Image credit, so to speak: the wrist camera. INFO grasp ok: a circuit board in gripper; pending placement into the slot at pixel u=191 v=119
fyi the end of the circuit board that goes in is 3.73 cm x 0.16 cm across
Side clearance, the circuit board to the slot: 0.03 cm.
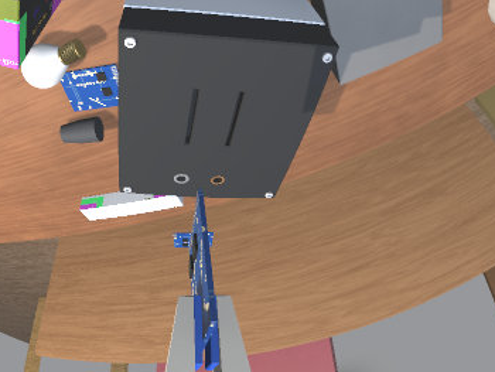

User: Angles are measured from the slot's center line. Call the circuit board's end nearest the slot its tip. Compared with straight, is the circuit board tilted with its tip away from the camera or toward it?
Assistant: It's tilted with its tip away from the camera.
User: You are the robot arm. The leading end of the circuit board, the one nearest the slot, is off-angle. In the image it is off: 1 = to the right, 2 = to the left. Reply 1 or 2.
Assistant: 2
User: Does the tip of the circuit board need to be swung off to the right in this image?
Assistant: Yes.
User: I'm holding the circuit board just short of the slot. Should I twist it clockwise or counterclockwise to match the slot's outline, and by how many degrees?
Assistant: Clockwise, 3 degrees.
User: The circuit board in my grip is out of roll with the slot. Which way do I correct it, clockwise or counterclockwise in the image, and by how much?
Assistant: Clockwise, by 3°.
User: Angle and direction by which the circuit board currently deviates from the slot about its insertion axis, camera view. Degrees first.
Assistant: 3° counterclockwise
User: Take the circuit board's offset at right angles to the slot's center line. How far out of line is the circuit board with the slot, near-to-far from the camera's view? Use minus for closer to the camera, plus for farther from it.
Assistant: -8.7 mm
